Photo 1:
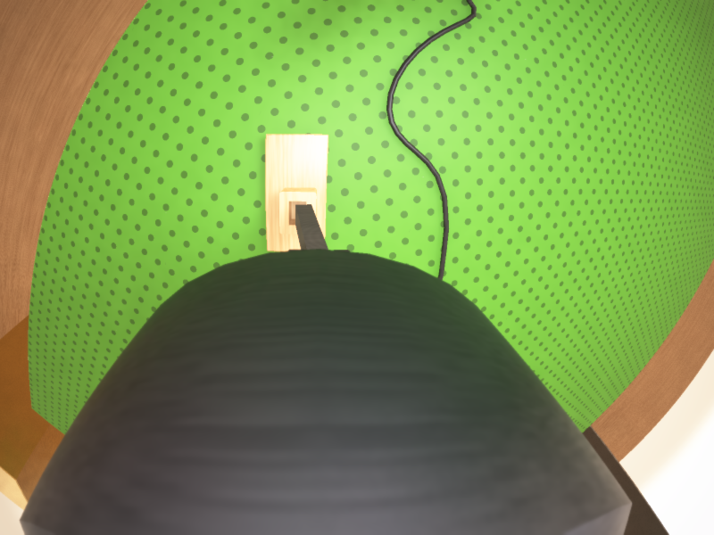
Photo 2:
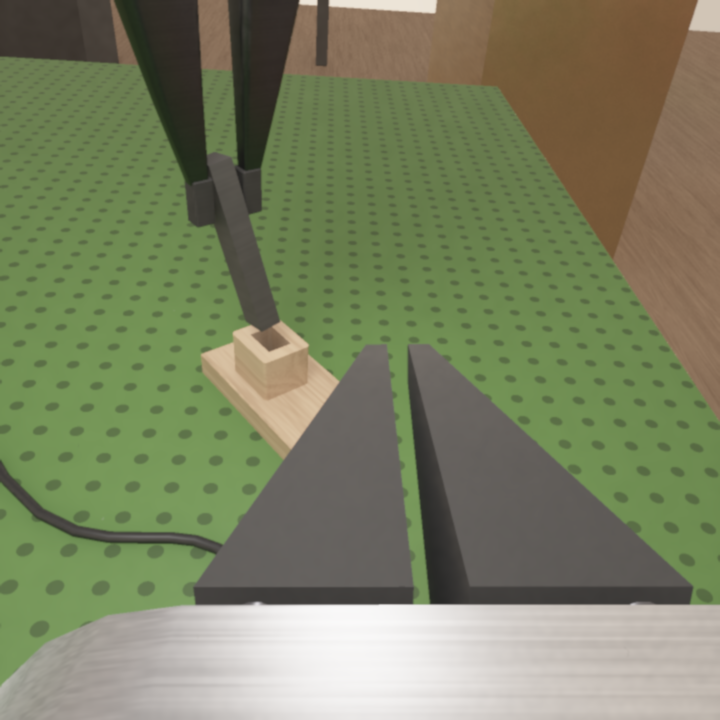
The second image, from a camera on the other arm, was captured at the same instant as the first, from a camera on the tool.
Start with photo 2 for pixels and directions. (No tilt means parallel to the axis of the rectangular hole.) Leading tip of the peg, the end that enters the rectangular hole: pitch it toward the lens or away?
Away

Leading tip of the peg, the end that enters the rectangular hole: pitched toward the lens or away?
Toward the lens

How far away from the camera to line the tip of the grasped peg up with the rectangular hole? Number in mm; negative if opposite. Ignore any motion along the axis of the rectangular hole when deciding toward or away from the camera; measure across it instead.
4

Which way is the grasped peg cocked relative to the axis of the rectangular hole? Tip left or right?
Right

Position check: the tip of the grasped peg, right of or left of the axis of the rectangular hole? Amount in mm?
3 mm left

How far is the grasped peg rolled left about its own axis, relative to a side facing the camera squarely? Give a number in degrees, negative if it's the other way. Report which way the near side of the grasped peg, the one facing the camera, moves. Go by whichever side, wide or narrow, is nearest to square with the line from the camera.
-22.7
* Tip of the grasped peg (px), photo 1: [303, 215]
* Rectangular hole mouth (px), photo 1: [297, 213]
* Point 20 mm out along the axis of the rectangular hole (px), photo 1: [295, 220]
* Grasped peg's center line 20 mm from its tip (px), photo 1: [307, 228]
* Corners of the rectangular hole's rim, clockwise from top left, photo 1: [288, 201], [306, 201], [306, 225], [288, 225]
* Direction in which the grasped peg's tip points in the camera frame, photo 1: [-0.26, -0.54, 0.80]
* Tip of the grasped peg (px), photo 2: [263, 321]
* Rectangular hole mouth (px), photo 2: [270, 339]
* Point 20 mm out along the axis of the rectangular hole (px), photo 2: [269, 303]
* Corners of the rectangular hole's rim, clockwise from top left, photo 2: [250, 334], [271, 326], [291, 343], [269, 352]
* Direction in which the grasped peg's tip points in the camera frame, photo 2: [0.18, 0.81, 0.56]
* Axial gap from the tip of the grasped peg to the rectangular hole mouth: 12 mm
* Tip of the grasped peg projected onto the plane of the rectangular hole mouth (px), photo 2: [263, 343]
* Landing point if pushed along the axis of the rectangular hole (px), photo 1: [304, 211]
